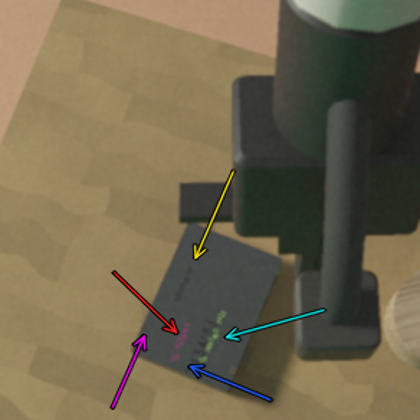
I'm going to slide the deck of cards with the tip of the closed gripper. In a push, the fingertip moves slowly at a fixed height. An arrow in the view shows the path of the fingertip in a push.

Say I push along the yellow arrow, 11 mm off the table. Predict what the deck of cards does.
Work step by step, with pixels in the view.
The push goes from (233, 171) to (195, 257).
In the view, it goes mostly down.
The center of mass is at (208, 307).
The push's line passes left of the center of mass.
Pushing down, left of the center of mass, turns it counterclockwise.
Answer: It slides, and turns counterclockwise by about 15° (seen from above).
